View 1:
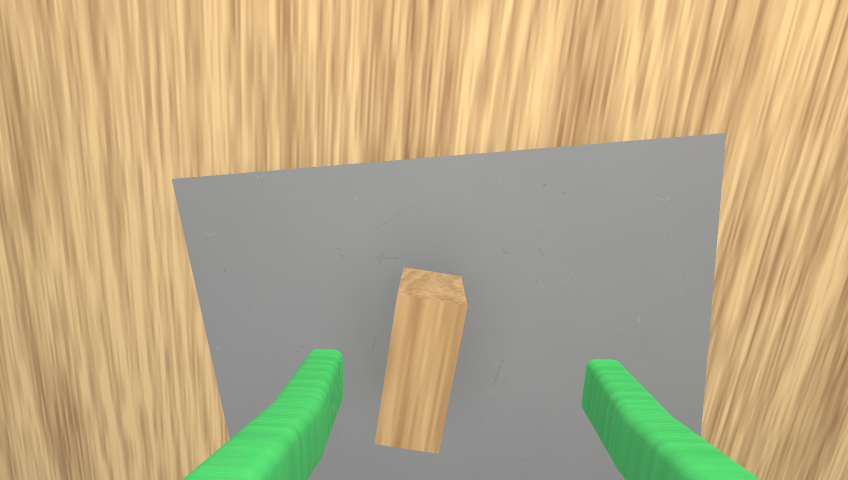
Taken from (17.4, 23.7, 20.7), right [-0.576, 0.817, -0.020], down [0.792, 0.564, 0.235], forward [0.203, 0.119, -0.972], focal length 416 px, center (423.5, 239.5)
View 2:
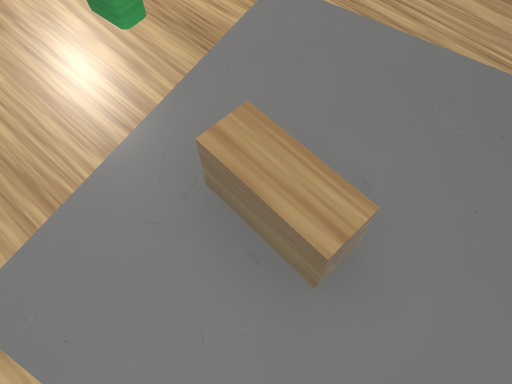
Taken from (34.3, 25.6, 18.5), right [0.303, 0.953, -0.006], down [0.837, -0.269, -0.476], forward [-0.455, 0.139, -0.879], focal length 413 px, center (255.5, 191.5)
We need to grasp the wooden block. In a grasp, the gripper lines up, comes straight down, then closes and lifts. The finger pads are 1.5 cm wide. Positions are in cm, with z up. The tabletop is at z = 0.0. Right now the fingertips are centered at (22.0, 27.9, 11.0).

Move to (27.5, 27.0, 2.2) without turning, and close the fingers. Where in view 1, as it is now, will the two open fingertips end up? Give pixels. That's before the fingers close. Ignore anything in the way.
(303, 348) and (432, 353)

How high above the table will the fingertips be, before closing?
2.2 cm

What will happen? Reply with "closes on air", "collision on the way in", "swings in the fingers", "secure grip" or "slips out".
collision on the way in

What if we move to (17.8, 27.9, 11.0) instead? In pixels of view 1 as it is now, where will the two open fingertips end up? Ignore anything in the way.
(434, 252) and (696, 261)

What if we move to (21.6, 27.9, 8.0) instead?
(368, 317) and (560, 324)

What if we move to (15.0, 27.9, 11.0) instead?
(506, 155) and (785, 163)

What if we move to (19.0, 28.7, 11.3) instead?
(432, 311) and (694, 320)
